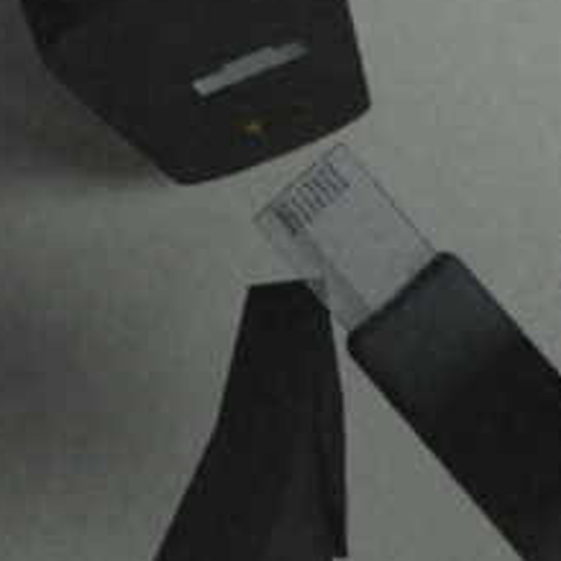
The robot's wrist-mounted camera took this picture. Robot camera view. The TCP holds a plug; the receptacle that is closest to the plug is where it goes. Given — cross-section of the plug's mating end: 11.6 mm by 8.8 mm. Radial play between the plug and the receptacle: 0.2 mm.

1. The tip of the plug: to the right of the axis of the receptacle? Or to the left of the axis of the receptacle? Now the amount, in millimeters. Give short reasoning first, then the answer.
Tip at [296, 180], receptacle at [252, 67]
Gap along the axis ≈ 12.5 mm
Pushed straight in, it lands at [252, 67]
Its miss has a component of 0.3 px to the left
Scale that way ≈ 9.78 px/mm
Offset = 0.3 / 9.78 = 0.0 mm
So: 0.0 mm

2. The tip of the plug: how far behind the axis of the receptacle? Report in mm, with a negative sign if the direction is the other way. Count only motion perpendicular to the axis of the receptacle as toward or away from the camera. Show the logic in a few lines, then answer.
Tip at [296, 180], receptacle at [252, 67]
Gap along the axis ≈ 12.5 mm
Pushed straight in, it lands at [252, 67]
Its miss has a component of 0.0 px away from the viewer
Scale that way ≈ 2.04 px/mm
Offset = 0.0 / 2.04 = 0.0 mm
So: 0.0

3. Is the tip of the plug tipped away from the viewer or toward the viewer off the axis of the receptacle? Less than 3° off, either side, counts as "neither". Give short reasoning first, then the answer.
If it were straight, the plug would be seen about 82° from end-on
It's seen about 89° from end-on
Its tail end leans 89 - 82 = 7° away from the viewer, so its tip points toward the viewer
So: Toward

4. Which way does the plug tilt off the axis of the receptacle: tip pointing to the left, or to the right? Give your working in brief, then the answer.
Tip at [296, 180]
30 mm back along its center line: [497, 415]
If it were straight, that would be at [411, 474]
The difference has a component of 102.6 px to the right
At about 10.35 px/mm, that's 102.6 / 10.35 = 9.9 mm
Its tail end leans asin(9.9 / 30) = 19° that way, so its tip points to the left
So: Left
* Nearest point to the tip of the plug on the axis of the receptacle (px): [296, 180]
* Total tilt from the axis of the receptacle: 20°
